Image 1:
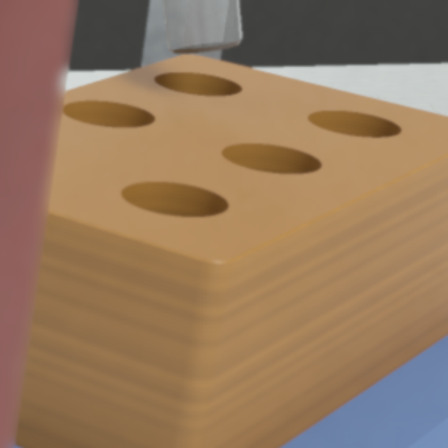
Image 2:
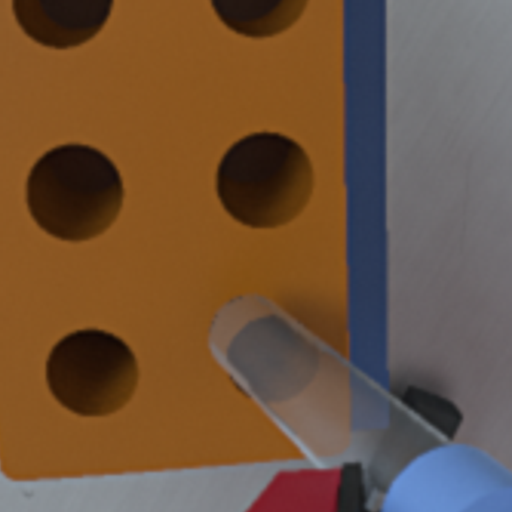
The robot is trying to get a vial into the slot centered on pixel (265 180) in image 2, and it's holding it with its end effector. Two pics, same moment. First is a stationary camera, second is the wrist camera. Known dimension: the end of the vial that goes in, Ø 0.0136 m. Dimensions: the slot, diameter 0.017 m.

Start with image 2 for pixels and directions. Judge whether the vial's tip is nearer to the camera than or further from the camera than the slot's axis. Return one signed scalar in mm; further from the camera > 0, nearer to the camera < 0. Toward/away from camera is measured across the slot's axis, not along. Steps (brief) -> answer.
Image 2: tip at (245, 332), slot at (265, 180)
Image 1: tip at (205, 47), slot at (108, 113)
Let g be the gap along the axis, d the offset away from image 2's camera, and s the offset to the right in image 2
s ≈ -10.2 mm
In image 2 it looks 22.1 mm out along the axis: 0.24 g + 0.96 d + 0.11 s = 22.1
In image 1 it looks 14.0 mm out along the axis: 0.96 g + 0.26 d + 0.08 s = 14.0
Solving: g = 9.5 mm, d = 21.8 mm
Answer: 21.8
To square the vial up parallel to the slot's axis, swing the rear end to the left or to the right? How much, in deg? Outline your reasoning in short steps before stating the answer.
Tip at (245, 332)
50 mm back along its center line: (374, 448)
If it were straight, that would be at (277, 473)
The difference has a component of 99.5 px to the right
At about 7.85 px/mm, that's 99.5 / 7.85 = 12.7 mm
Its rear end leans asin(12.7 / 50) = 15° that way, so its tip points to the left
Answer: left, 15°
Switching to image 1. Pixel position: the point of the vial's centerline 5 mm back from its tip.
(202, 20)
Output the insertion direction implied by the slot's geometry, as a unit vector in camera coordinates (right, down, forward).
[-0.07, 0.91, 0.40]
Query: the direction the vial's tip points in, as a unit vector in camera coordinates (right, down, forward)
[0.14, 0.95, 0.27]
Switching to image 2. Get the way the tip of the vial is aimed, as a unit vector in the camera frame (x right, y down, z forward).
[-0.48, -0.24, 0.84]
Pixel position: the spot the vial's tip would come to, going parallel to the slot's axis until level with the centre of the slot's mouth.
(241, 313)
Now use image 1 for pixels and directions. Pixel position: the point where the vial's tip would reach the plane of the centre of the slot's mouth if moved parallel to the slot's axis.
(197, 98)
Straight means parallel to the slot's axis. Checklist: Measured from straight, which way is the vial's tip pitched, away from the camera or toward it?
The tip is pitched 6° toward the camera.
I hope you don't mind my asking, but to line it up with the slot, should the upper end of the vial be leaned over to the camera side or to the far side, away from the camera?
Camera side
